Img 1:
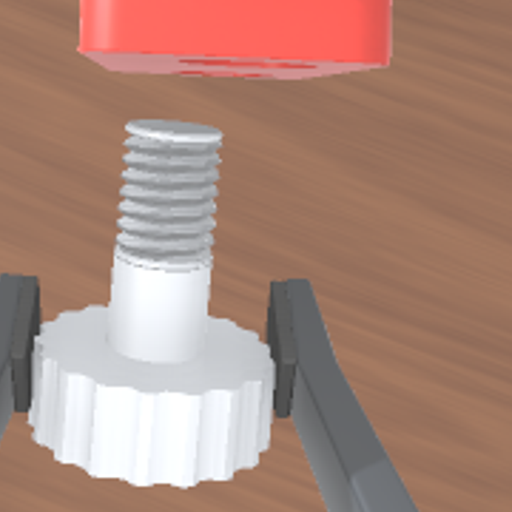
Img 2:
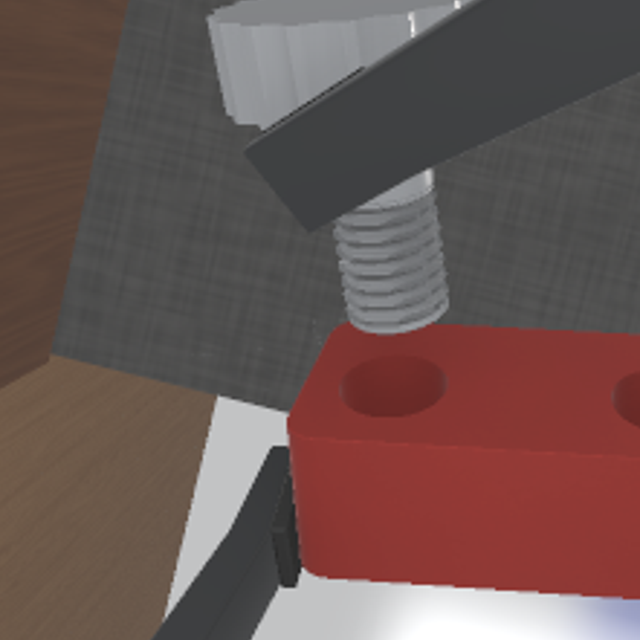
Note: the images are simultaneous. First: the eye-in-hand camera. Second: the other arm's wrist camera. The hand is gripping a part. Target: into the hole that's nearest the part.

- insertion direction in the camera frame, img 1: [0.04, -1.00, 0.07]
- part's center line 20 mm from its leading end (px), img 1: [163, 251]
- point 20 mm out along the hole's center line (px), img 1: [217, 201]
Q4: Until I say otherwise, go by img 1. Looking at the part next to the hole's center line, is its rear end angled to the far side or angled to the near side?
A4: far side
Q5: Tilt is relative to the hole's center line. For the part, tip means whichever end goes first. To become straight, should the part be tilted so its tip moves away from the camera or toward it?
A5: It should be tilted so its tip moves away from the camera.
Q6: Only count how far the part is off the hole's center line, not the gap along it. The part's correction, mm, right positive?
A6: 7 mm
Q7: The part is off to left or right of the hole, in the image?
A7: Left
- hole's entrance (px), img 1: [222, 74]
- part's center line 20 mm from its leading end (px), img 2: [381, 189]
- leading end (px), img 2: [399, 311]
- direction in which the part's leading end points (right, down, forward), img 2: [0.08, 0.93, 0.35]
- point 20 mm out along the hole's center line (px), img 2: [387, 267]
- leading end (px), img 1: [174, 126]
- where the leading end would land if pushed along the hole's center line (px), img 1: [176, 72]
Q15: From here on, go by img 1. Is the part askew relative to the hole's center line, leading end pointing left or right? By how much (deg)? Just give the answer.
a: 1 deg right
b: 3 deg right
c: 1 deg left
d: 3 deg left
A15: b
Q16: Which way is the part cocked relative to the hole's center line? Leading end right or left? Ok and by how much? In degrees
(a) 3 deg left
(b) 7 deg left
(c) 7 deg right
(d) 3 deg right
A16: d
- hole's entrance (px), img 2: [393, 384]
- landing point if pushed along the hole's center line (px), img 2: [401, 358]
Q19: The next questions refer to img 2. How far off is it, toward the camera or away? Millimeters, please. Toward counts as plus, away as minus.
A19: -7 mm
